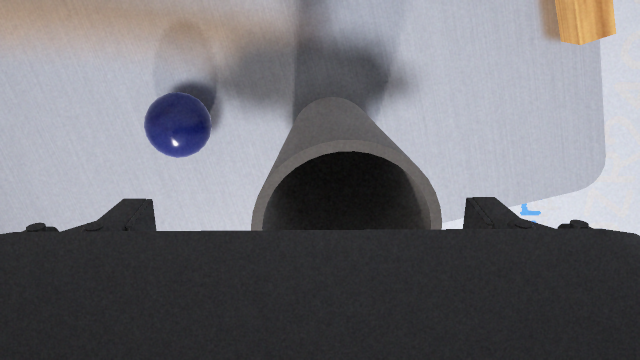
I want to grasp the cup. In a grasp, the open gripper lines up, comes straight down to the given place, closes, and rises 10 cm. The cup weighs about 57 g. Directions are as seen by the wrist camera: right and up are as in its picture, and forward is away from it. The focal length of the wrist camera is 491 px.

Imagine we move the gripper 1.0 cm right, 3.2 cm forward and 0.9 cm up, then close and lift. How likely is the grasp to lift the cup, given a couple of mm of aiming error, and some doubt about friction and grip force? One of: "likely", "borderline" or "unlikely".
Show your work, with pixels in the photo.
Open fingertips: (208, 188) and (464, 187)
Their height above the table: 7.3 cm
Way in: clear.
The fingers overlap it by 3.8 cm from their tips.
Width at the pads: 5.6 cm
Once gripped, the pads press on it head-on.
Weight: about 57 g
Center of mass: (337, 171), 0.2 cm horizontally from the middle of where it's gripped
The pads can hold that.
Answer: likely

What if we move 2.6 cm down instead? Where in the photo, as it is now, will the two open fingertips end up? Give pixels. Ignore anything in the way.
(155, 299) and (463, 297)
